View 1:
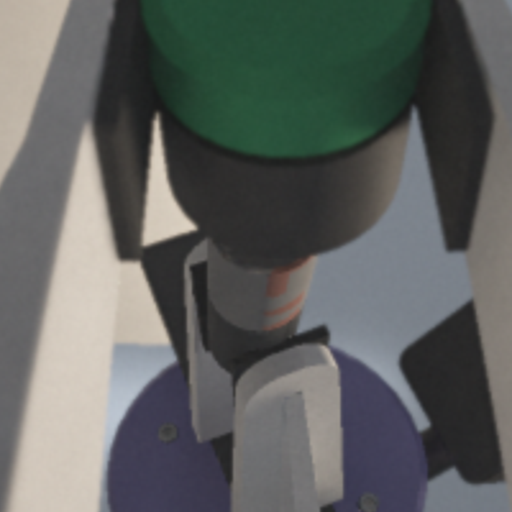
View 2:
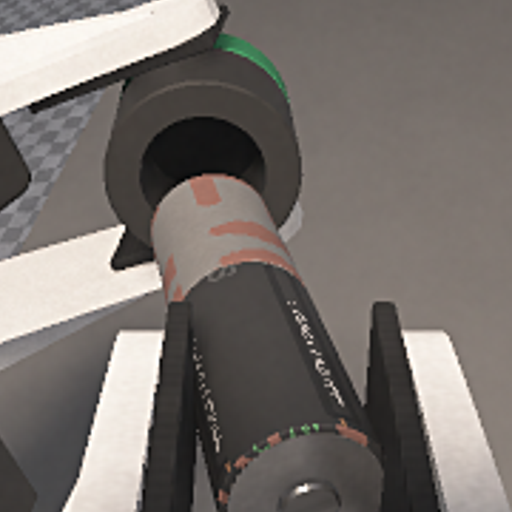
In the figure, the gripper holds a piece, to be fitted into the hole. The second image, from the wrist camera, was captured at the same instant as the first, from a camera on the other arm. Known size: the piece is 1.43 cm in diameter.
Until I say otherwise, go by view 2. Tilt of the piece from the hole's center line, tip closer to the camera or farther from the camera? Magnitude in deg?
0.4° farther

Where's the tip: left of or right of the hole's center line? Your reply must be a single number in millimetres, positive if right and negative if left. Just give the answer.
1.0

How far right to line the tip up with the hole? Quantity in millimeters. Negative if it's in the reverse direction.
-1.0

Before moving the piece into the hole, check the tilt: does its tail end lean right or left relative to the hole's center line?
right

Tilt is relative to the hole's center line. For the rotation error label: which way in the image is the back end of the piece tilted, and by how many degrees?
Right, 8.8°

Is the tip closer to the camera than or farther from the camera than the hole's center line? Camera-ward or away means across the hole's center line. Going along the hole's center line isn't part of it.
farther

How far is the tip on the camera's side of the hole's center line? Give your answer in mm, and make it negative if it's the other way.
-1.7

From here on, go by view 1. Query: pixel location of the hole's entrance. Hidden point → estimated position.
(283, 159)

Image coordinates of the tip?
(266, 218)

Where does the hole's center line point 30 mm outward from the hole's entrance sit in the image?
(280, 289)

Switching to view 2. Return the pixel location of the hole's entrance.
(202, 175)

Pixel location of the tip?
(210, 228)

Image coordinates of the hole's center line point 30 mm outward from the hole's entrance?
(200, 288)

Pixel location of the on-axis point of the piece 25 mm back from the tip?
(249, 336)

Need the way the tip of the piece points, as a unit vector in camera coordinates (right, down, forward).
[-0.17, -0.59, 0.79]

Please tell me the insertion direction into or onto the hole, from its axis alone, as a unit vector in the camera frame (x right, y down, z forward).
[-0.01, -0.60, 0.80]

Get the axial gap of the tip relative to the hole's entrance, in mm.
12.3

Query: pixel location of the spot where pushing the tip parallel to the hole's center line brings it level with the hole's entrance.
(210, 187)

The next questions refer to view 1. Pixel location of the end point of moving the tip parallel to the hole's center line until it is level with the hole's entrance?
(265, 157)
